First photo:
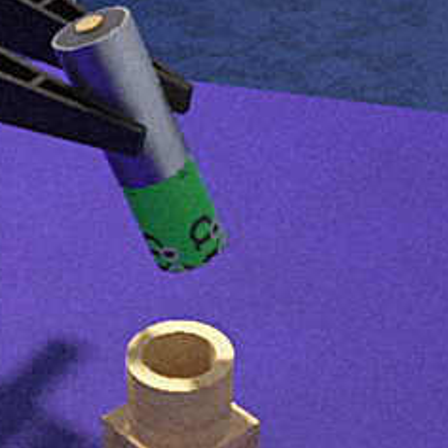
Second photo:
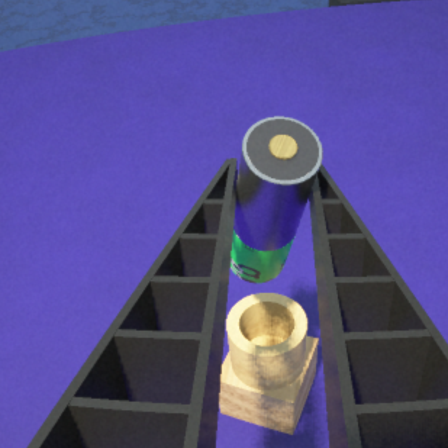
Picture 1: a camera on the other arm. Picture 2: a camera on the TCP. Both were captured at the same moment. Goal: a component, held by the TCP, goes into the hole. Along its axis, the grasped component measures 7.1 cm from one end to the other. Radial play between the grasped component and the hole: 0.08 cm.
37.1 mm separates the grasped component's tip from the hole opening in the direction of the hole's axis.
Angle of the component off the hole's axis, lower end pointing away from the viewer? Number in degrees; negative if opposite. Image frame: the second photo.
20
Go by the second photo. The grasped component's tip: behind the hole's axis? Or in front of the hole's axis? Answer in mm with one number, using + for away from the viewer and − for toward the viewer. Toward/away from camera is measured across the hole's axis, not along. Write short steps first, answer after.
The second photo: lower end at (256, 256), hole at (266, 323)
The first photo: lower end at (191, 250), hole at (179, 354)
Let g be the gap along the axis, d the offset away from the second photo's camera, and s the offset to the right in the second photo
s ≈ -2.8 mm
In the second photo it looks 24.0 mm out along the axis: 0.6 g + 0.8 d + 0.01 s = 24.0
In the first photo it looks 29.3 mm out along the axis: 0.76 g - 0.28 d - 0.58 s = 29.3
Solving: g = 37.2 mm, d = 2.1 mm
Final answer: 2.1
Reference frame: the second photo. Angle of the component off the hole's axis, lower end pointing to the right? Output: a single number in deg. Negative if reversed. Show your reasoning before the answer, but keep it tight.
Lower end at (256, 256)
50 mm back along its center line: (273, 187)
If it were straight, that would be at (251, 143)
The difference has a component of 20.0 px to the right
At about 3.4 px/mm, that's 20.0 / 3.4 = 5.9 mm
Its upper end leans asin(5.9 / 50) = 7° that way, so its lower end points to the left
Final answer: -7
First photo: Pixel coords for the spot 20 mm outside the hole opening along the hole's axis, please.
(179, 301)
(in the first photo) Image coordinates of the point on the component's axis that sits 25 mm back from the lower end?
(158, 177)
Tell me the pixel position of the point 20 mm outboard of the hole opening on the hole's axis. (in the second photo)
(265, 291)
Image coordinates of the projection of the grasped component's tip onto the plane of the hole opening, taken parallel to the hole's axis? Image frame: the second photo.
(259, 318)
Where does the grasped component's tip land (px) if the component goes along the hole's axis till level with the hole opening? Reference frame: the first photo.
(190, 351)
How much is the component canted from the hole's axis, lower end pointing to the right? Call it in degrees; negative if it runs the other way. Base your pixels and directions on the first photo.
21
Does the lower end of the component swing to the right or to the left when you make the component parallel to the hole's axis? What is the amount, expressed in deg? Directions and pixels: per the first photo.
21° left
